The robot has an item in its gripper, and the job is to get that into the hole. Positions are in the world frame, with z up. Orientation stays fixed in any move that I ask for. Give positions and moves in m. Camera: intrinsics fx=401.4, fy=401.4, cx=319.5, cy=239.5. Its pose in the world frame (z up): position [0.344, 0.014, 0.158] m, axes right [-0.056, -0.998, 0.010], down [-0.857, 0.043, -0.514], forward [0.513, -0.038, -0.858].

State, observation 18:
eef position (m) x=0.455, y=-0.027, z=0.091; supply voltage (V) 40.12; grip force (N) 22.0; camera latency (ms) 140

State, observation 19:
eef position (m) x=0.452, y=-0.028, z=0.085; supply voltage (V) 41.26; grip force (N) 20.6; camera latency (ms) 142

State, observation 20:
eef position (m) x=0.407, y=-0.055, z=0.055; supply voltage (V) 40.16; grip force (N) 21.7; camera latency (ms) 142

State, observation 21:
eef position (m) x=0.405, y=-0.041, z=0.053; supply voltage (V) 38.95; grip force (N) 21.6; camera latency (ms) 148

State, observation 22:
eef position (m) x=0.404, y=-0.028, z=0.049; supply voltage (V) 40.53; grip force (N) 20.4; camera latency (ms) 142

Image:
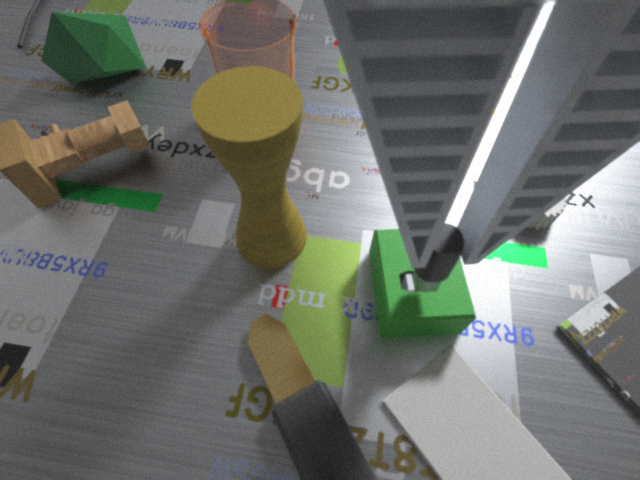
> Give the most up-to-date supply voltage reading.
40.53 V
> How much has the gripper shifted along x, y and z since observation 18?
x=-0.051, y=-0.001, z=-0.042
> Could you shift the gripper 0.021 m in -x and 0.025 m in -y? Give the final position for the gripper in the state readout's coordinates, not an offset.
x=0.383, y=-0.053, z=0.049
